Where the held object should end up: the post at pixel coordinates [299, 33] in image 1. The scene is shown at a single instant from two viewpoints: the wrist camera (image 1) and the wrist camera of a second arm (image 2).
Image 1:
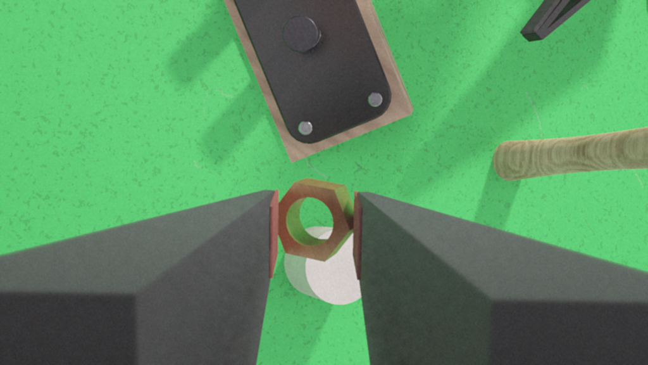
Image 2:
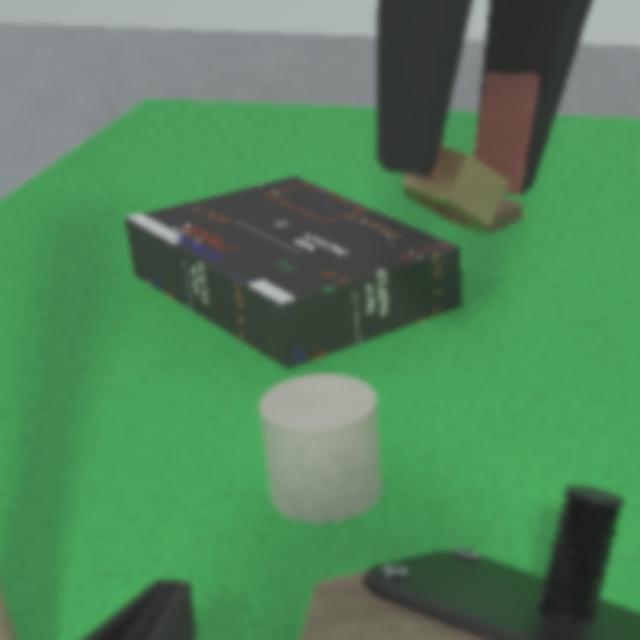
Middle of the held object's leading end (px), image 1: (322, 215)
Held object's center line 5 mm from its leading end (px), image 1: (314, 219)
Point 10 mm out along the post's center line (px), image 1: (296, 31)
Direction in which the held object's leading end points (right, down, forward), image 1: [0.32, -0.12, 0.94]
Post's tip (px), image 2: (595, 492)
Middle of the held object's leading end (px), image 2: (444, 211)
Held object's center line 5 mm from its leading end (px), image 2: (457, 184)
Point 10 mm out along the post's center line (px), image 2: (610, 430)
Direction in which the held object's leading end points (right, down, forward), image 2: [-0.42, 0.91, -0.03]
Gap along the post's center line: 37 mm
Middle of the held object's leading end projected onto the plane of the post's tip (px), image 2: (400, 420)
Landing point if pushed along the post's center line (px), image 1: (329, 190)
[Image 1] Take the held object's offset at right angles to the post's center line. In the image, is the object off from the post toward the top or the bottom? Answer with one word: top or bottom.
bottom
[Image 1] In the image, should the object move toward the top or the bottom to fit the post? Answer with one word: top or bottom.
top
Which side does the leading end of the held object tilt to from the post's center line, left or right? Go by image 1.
Right
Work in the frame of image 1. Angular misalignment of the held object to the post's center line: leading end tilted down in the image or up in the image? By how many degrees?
0.9° down
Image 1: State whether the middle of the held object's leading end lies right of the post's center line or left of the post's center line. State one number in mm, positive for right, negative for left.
8
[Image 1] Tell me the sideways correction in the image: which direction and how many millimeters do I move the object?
Left, 8 mm
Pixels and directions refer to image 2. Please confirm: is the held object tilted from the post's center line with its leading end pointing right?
No
